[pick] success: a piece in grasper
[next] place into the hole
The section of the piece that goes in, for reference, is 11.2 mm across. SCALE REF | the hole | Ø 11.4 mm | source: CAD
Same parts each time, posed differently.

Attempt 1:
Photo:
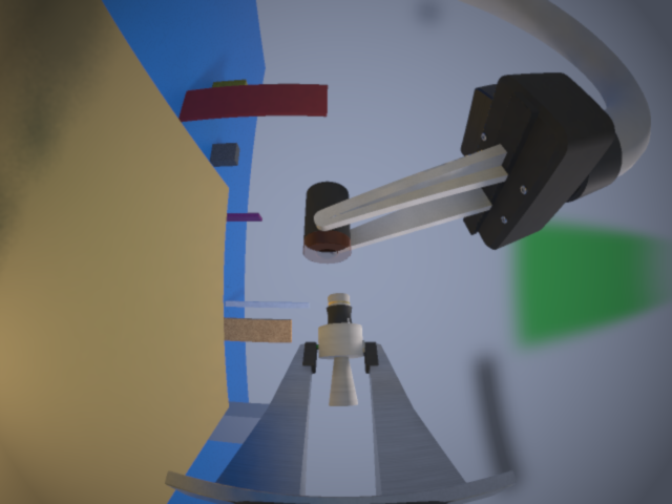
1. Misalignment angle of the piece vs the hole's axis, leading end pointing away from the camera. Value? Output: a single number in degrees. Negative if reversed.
0
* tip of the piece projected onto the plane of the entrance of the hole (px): (338, 255)

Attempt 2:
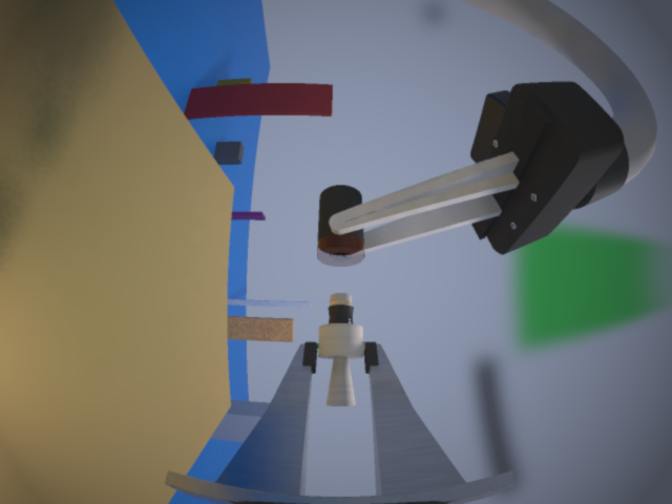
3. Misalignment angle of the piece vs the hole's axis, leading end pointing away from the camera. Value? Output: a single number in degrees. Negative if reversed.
0
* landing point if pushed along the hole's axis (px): (340, 257)

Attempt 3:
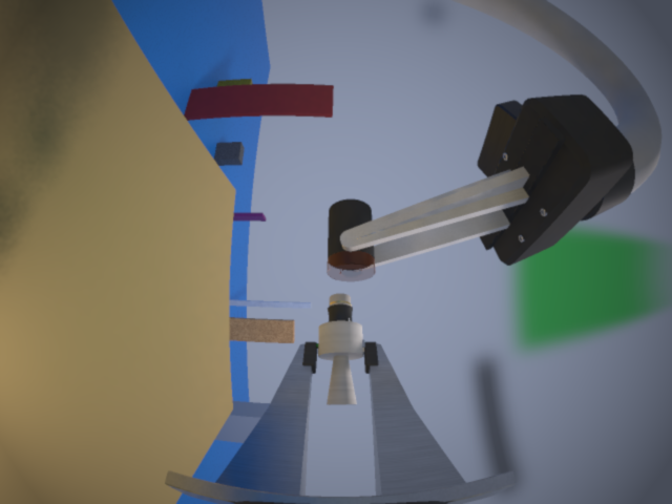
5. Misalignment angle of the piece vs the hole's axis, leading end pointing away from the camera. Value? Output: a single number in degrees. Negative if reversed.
6
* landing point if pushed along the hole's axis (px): (339, 273)
